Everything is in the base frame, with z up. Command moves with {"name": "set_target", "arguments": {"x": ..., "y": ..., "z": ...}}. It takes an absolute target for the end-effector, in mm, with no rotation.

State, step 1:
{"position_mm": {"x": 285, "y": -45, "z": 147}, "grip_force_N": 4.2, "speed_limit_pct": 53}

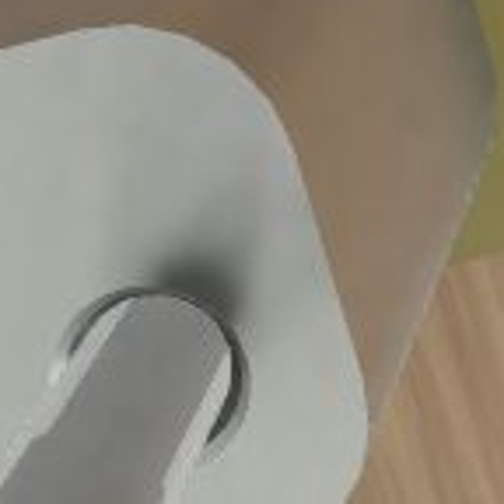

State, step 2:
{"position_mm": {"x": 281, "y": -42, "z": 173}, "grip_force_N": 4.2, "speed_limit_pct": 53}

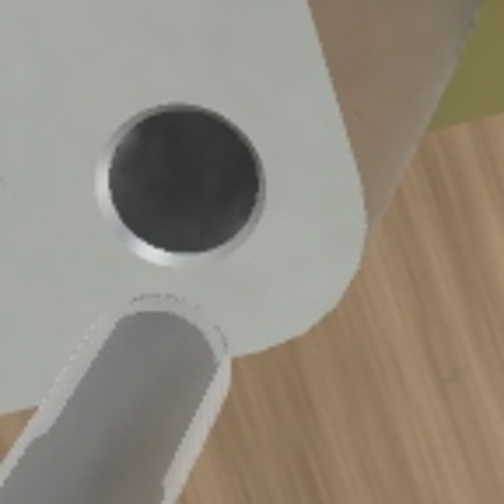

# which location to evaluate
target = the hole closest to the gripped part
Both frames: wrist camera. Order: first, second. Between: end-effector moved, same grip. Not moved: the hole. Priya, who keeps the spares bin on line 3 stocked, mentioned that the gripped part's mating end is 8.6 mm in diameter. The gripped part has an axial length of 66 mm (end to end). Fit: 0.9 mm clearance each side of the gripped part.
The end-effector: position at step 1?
{"x": 285, "y": -45, "z": 147}
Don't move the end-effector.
{"name": "set_target", "arguments": {"x": 281, "y": -42, "z": 173}}
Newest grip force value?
4.2 N
